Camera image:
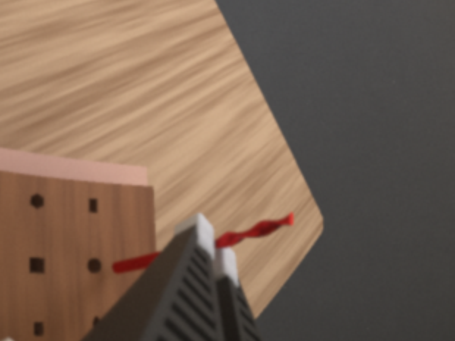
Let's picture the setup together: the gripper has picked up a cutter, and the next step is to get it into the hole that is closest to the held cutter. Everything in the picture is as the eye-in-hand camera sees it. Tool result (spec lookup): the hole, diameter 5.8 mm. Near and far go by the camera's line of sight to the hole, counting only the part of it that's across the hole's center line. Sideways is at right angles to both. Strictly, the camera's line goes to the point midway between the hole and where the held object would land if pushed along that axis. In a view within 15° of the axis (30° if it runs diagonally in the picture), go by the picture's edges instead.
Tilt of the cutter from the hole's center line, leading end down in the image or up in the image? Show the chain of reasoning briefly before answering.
Leading end at [116, 268]
50 mm back along its center line: [235, 237]
If it were straight, that would be at [218, 272]
The difference has a component of 36.0 px up in the image
At about 3.56 px/mm, that's 36.0 / 3.56 = 10.1 mm
Its tail end leans asin(10.1 / 50) = 12° that way, so its leading end points down in the image
Answer: Down
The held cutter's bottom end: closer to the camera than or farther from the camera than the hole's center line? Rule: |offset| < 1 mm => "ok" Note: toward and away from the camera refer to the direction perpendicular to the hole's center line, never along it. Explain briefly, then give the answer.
Leading end at [116, 268], hole at [94, 265]
Gap along the axis ≈ 3.9 mm
Pushed straight in, it lands at [110, 267]
Its miss has a component of 16.0 px farther from the camera
Scale that way ≈ 2.5 px/mm
Offset = 16.0 / 2.5 = 6.4 mm
Answer: Farther
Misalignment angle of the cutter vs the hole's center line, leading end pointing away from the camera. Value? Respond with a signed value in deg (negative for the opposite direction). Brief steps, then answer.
Leading end at [116, 268]
50 mm back along its center line: [235, 237]
If it were straight, that would be at [218, 272]
The difference has a component of 21.6 px farther from the camera
At about 2.64 px/mm, that's 21.6 / 2.64 = 8.2 mm
Its tail end leans asin(8.2 / 50) = 9° that way, so its leading end points closer to the camera
Answer: -9
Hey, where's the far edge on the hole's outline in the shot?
[101, 266]
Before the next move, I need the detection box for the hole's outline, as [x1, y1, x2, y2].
[87, 257, 101, 273]
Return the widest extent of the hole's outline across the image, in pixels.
16
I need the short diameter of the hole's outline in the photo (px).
15
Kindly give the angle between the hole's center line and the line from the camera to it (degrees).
29
